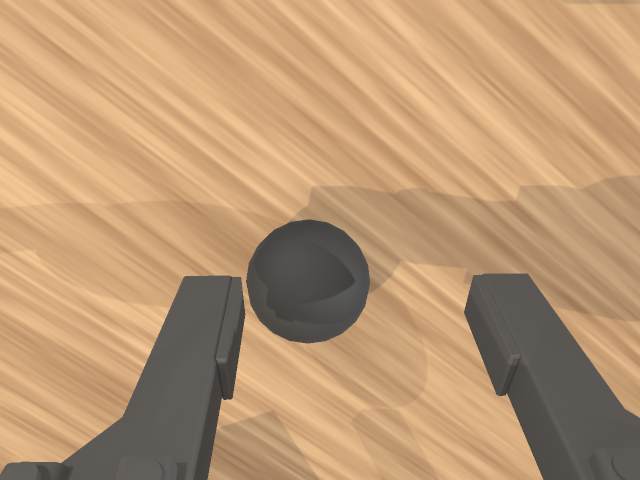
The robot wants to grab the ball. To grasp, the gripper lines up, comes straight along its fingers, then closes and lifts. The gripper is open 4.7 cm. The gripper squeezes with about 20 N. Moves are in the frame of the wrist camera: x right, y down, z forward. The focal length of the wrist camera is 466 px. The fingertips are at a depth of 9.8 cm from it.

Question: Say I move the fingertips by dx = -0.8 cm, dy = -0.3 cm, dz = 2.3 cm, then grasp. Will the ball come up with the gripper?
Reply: Yes

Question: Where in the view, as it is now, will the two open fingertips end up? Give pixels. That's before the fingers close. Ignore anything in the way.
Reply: (226, 272) and (408, 270)
